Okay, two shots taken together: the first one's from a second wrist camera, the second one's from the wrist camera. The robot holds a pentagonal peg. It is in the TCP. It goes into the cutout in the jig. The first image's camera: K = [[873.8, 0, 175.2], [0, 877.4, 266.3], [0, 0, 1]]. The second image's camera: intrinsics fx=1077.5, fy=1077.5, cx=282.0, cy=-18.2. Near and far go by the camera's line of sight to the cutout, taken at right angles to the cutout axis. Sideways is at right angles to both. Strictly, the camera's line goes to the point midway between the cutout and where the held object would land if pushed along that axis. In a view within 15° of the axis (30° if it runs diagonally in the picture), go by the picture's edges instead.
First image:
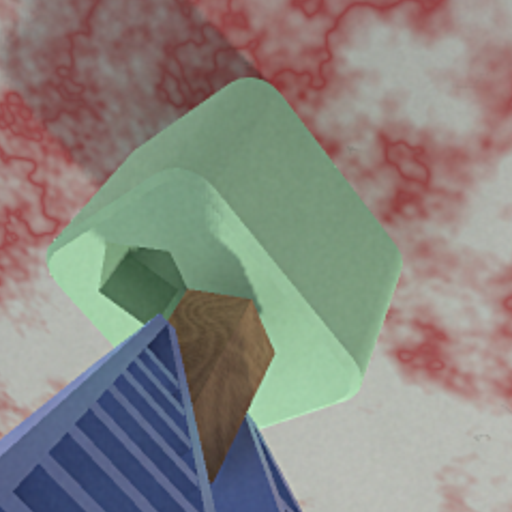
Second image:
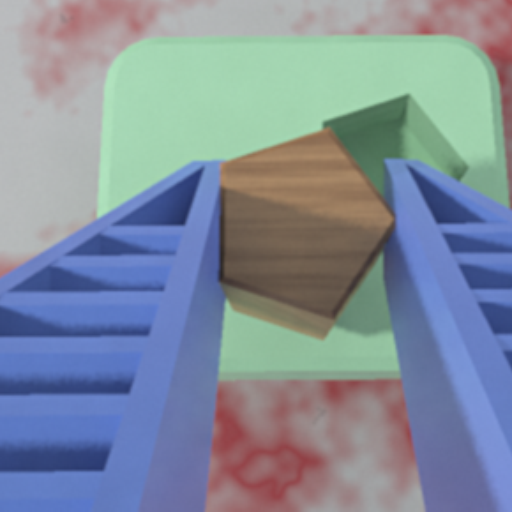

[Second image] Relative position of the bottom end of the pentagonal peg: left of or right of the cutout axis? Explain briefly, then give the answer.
Leading end at (297, 262), cutout at (388, 167)
Gap along the axis ≈ 5.1 mm
Pushed straight in, it lands at (297, 267)
Its miss has a component of 92.9 px left
Scale that way ≈ 7.49 px/mm
Offset = 92.9 / 7.49 = 12.4 mm
So: Left
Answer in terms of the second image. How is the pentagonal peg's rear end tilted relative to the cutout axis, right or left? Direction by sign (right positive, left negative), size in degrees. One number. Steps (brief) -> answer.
Leading end at (297, 262)
30 mm back along its center line: (300, 222)
If it were straight, that would be at (300, 223)
The difference has a component of 0.0 px right
At about 9.9 px/mm, that's 0.0 / 9.9 = 0.0 mm
Its rear end leans asin(0.0 / 30) = 0° that way
So: 0
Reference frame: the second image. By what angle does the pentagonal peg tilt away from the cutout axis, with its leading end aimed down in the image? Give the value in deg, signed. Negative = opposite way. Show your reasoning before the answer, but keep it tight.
Leading end at (297, 262)
30 mm back along its center line: (300, 222)
If it were straight, that would be at (300, 223)
The difference has a component of 0.8 px up in the image
At about 10.01 px/mm, that's 0.8 / 10.01 = 0.1 mm
Its rear end leans asin(0.1 / 30) = 0° that way
So: 0
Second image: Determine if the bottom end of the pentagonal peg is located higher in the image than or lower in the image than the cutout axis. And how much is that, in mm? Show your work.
Leading end at (297, 262), cutout at (388, 167)
Gap along the axis ≈ 5.1 mm
Pushed straight in, it lands at (297, 267)
Its miss has a component of 99.4 px down in the image
Scale that way ≈ 7.56 px/mm
Offset = 99.4 / 7.56 = 13.1 mm
So: Lower, 13.1 mm
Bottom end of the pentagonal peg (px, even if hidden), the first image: (224, 328)
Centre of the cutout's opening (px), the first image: (144, 285)
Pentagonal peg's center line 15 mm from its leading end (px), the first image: (192, 384)
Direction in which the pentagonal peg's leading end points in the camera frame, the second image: [0.00, 0.37, 0.93]
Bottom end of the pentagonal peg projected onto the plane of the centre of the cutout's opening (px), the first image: (234, 310)
